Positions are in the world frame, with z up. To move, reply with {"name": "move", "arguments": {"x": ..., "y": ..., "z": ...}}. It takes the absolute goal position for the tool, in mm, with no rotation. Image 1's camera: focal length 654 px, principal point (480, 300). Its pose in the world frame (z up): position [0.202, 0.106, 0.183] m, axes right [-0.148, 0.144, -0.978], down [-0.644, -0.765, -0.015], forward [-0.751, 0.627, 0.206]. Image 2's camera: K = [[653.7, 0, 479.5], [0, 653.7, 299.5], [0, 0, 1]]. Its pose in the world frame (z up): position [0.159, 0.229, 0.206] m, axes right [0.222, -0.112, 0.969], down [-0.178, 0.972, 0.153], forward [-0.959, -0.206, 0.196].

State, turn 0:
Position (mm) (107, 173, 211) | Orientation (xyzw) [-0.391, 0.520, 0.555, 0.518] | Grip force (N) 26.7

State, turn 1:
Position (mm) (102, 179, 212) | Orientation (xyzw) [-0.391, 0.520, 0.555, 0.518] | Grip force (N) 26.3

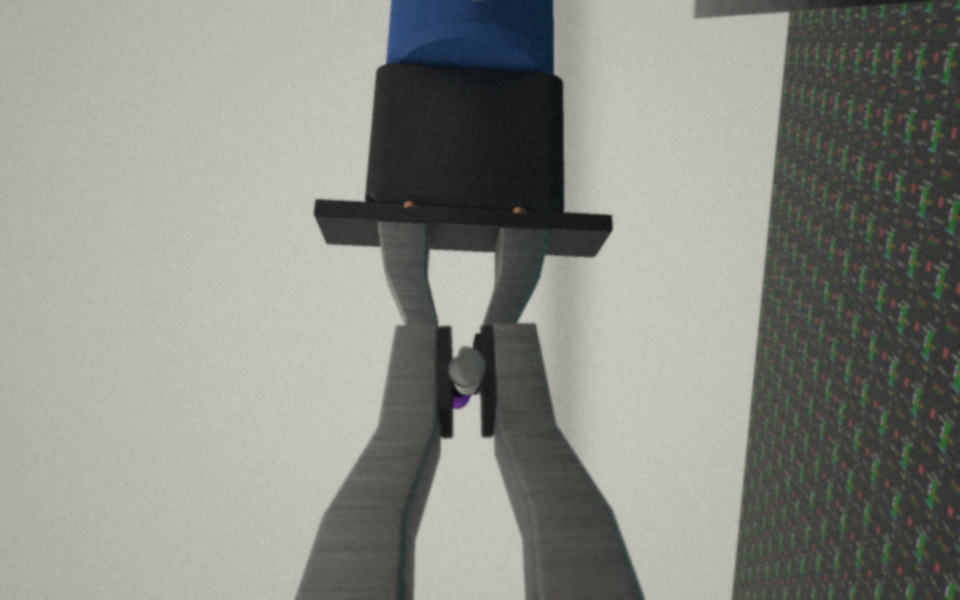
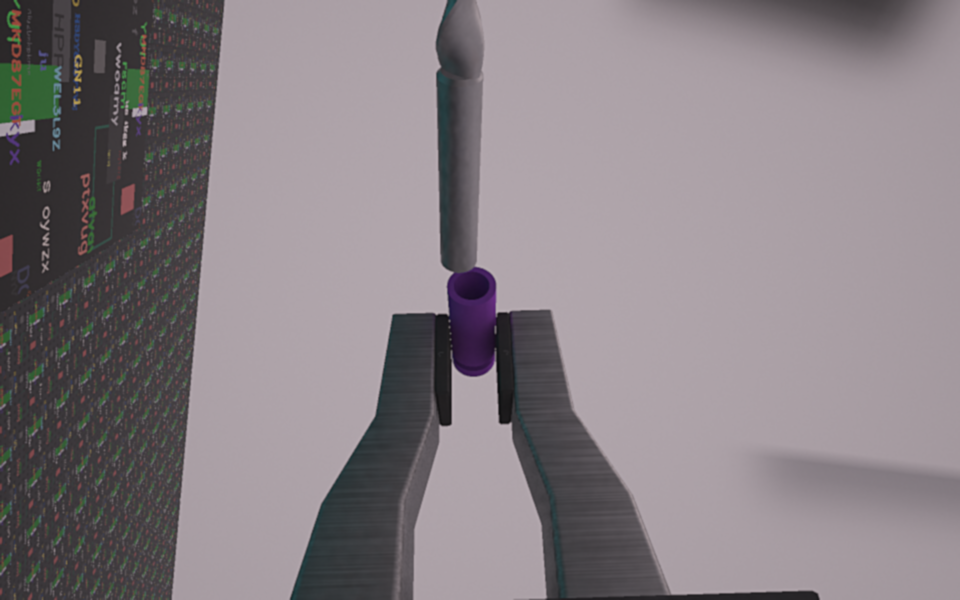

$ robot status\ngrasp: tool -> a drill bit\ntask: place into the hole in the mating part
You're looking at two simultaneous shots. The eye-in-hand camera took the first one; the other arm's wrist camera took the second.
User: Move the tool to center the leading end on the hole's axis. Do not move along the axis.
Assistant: {"name": "move", "arguments": {"x": 102, "y": 179, "z": 214}}

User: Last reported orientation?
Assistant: [-0.391, 0.520, 0.555, 0.518]
